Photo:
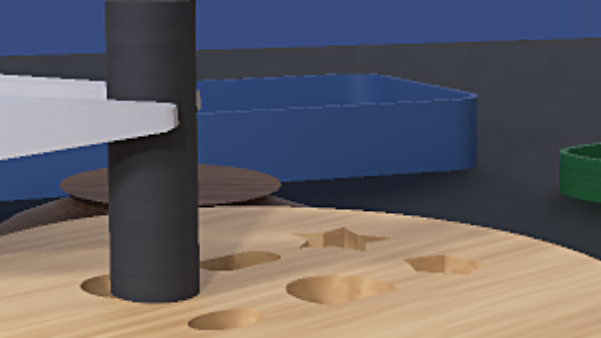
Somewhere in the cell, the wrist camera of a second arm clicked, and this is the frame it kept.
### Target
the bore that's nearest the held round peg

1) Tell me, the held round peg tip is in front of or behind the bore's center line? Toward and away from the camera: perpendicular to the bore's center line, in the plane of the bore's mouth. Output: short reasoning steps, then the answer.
Leading end at (155, 290), bore at (127, 285)
Gap along the axis ≈ 0.2 mm
Pushed straight in, it lands at (155, 291)
Its miss has a component of 6.3 px toward the viewer
Scale that way ≈ 1.28 px/mm
Offset = 6.3 / 1.28 = 4.9 mm
Answer: In front
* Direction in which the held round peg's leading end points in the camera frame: [0.02, 1.00, 0.06]
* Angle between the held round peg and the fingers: 94°
